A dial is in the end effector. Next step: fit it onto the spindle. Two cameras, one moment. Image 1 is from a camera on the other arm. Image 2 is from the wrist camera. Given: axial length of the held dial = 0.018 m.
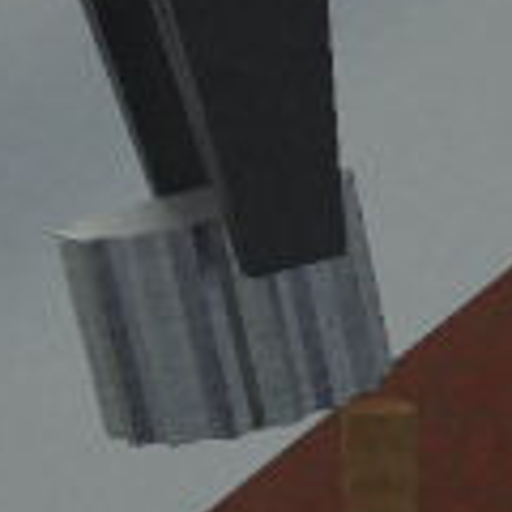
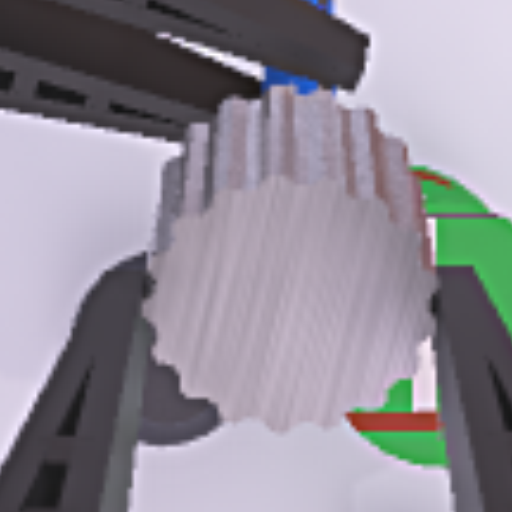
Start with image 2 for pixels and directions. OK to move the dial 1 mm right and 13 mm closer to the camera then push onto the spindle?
No. That move goes the wrong way. Tilt the dial's back end 11° farther from the camera, pivoting on its leading end. Move the dial 1 mm right and 13 mm farther from the camera. Then guide it straight on.
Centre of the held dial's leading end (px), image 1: [249, 393]
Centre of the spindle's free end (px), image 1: [378, 407]
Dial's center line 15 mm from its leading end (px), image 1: [213, 235]
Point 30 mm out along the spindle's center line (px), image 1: [373, 90]
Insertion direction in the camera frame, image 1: [0.02, 0.99, 0.16]
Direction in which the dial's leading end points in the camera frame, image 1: [0.20, 0.96, 0.20]
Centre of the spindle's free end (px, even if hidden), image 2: [296, 282]
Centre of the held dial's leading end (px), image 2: [290, 206]
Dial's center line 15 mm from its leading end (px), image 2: [290, 288]
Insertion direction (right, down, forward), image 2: [0.01, -0.48, 0.88]
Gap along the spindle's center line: 3 mm
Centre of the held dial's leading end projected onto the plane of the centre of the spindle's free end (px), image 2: [290, 189]
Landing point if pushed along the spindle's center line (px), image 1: [250, 422]
